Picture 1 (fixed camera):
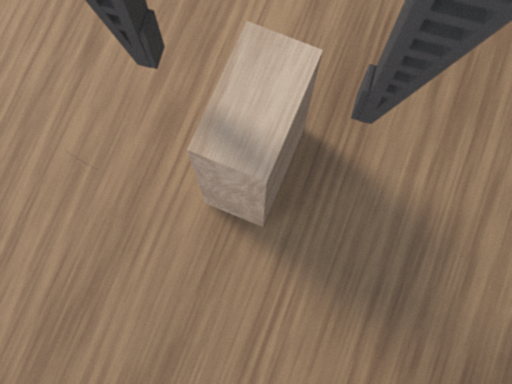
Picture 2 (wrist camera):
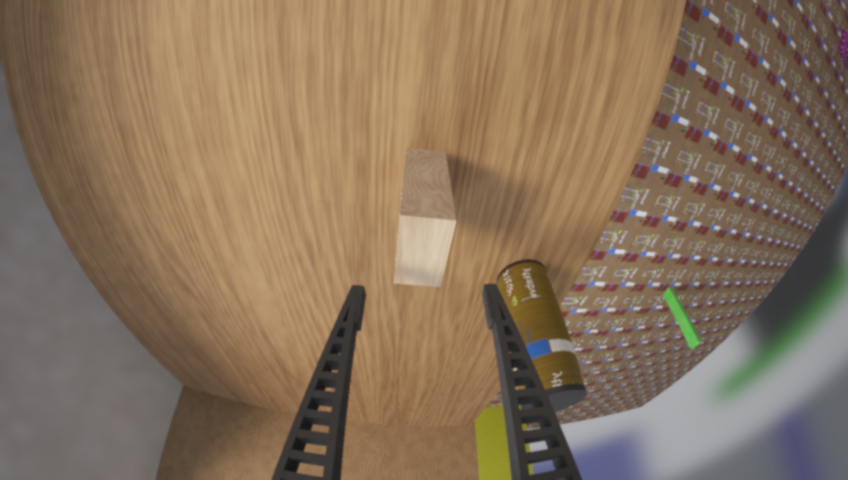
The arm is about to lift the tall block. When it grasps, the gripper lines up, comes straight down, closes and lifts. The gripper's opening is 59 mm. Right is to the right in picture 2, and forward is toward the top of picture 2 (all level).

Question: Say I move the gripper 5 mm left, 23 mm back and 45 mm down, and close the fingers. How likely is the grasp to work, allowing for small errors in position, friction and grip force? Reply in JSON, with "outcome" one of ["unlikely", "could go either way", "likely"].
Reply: {"outcome": "could go either way"}

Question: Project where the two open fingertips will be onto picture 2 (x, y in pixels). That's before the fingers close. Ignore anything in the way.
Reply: (371, 259) and (461, 258)
